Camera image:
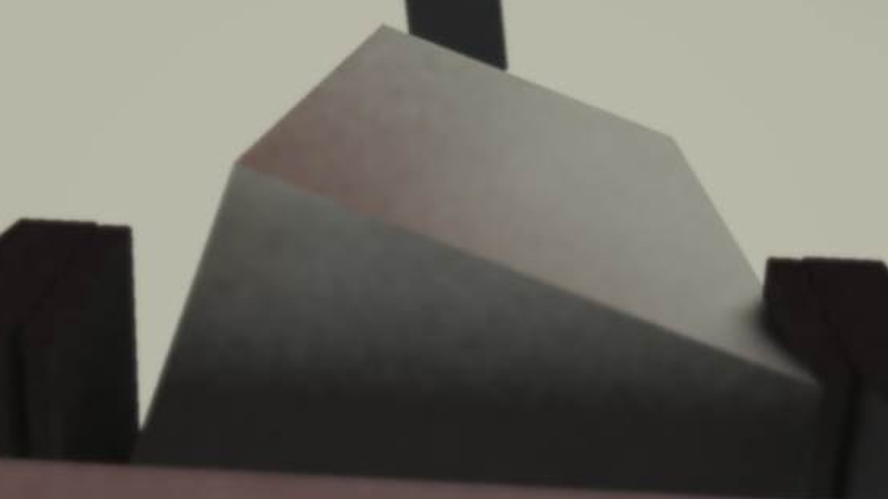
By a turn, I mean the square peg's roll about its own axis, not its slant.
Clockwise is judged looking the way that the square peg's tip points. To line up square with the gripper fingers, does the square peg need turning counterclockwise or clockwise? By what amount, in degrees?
Counterclockwise, 18°
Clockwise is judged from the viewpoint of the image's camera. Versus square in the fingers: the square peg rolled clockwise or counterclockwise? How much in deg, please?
Clockwise, 18°
